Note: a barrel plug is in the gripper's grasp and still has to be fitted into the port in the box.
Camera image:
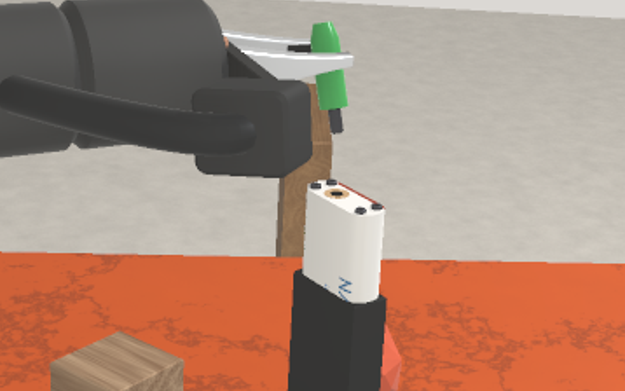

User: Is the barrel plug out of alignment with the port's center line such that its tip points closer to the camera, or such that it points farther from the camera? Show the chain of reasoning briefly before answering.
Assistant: If it were straight, the barrel plug would be seen about 70° from end-on
It's seen about 84° from end-on
Its back end leans 84 - 70 = 14° farther from the camera, so its tip points closer to the camera
Answer: Closer

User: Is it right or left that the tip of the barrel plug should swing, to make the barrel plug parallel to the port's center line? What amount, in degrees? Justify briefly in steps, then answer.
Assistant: Tip at x=337, y=133
30 mm back along its center line: x=327, y=63
If it were straight, that would be at x=341, y=65
The difference has a component of 13.9 px left
At about 2.41 px/mm, that's 13.9 / 2.41 = 5.8 mm
Its back end leans asin(5.8 / 30) = 11° that way, so its tip points right
Answer: Left, 11 degrees

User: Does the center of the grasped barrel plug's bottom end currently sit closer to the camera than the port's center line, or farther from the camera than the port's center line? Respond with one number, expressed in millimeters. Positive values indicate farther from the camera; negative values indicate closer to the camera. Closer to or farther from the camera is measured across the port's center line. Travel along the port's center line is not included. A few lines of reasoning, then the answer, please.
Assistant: Tip at x=337, y=133, port at x=336, y=193
Gap along the axis ≈ 28.6 mm
Pushed straight in, it lands at x=333, y=195
Its miss has a component of 1.9 px closer to the camera
Scale that way ≈ 0.88 px/mm
Offset = 1.9 / 0.88 = 2.2 mm
Answer: -2.2

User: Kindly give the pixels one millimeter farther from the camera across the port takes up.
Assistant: 0.9

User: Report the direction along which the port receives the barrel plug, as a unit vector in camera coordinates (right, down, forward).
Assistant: [-0.10, 0.94, 0.34]

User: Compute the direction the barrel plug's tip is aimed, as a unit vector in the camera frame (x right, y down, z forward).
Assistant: [0.12, 0.98, 0.13]
